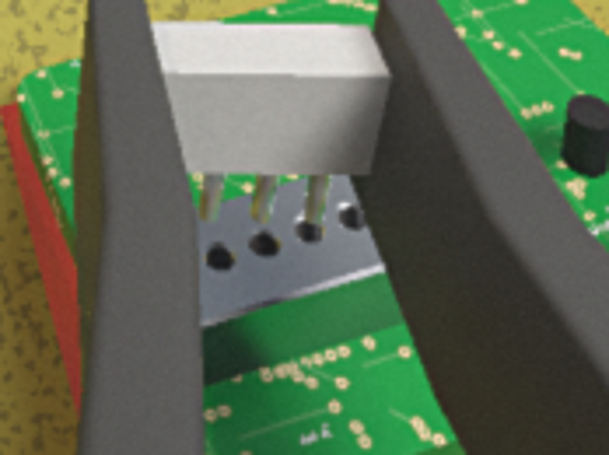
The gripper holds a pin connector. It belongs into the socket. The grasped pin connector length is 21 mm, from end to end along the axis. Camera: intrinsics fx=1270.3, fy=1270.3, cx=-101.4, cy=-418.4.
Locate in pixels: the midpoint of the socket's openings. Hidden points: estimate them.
(286,236)

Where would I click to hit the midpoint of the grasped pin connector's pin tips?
(234,214)

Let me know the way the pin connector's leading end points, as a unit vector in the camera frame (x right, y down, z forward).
[-0.01, 0.91, 0.41]

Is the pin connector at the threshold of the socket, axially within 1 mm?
no

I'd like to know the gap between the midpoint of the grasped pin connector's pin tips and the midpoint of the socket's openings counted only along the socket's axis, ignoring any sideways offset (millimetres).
12.1

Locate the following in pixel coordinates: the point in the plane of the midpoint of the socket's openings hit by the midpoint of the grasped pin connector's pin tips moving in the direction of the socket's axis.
(235,298)

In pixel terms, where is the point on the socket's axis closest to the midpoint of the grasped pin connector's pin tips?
(287,153)

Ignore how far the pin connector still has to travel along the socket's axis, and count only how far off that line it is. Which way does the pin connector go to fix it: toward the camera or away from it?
Away from the camera, 8.1 mm.

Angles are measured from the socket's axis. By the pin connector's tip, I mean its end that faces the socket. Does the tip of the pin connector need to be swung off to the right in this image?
Yes.

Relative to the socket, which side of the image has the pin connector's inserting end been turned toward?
Left

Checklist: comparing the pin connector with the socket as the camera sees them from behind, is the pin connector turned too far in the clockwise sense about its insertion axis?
Yes
